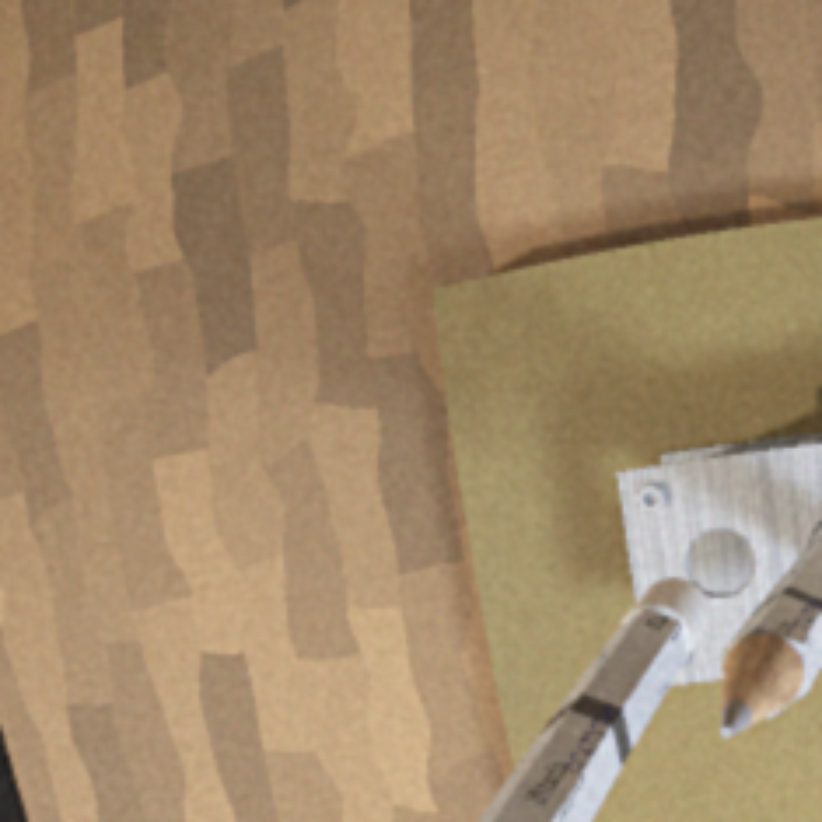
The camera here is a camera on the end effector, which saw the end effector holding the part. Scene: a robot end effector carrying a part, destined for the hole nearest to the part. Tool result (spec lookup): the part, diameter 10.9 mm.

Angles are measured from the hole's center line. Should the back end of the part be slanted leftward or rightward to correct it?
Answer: It should be slanted rightward.
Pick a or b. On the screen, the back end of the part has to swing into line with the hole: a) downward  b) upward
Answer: b
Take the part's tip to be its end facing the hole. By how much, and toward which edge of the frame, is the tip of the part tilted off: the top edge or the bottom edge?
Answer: 7.3° toward the top edge
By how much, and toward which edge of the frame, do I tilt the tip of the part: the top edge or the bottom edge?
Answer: 7.3° toward the bottom edge
